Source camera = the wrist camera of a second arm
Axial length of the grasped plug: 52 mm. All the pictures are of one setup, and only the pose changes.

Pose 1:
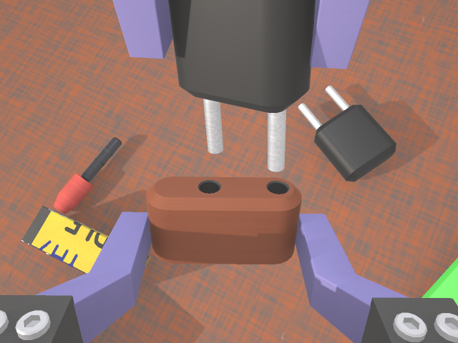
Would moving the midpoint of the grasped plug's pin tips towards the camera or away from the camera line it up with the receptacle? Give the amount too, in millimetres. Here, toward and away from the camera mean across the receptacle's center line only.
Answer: Towards, 2.3 mm
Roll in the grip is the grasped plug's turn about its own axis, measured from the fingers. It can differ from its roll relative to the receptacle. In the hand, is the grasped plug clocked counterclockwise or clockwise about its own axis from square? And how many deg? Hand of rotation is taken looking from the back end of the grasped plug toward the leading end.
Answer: Clockwise, 26°
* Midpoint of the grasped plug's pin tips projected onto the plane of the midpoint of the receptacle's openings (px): [243, 182]
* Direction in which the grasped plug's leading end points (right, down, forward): [0.05, 0.83, 0.55]

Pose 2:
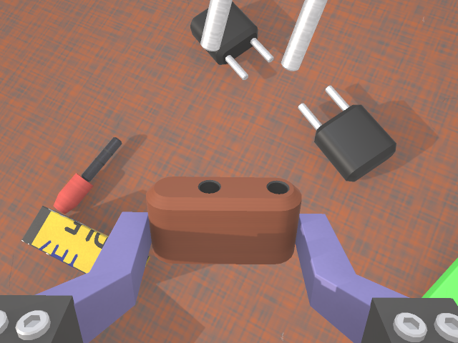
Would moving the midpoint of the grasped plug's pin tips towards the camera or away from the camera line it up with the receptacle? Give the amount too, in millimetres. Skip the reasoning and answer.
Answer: Towards, 0.5 mm
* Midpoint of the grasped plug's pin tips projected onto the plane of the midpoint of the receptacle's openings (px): [244, 185]
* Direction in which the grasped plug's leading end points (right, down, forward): [-0.26, 0.73, 0.63]

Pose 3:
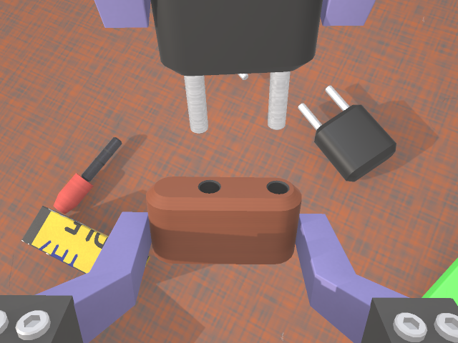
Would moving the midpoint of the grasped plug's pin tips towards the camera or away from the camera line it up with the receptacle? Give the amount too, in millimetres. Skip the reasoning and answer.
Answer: Away, 1.7 mm
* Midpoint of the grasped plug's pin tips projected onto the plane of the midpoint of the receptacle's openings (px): [235, 190]
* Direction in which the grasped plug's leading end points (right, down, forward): [0.03, 0.70, 0.71]
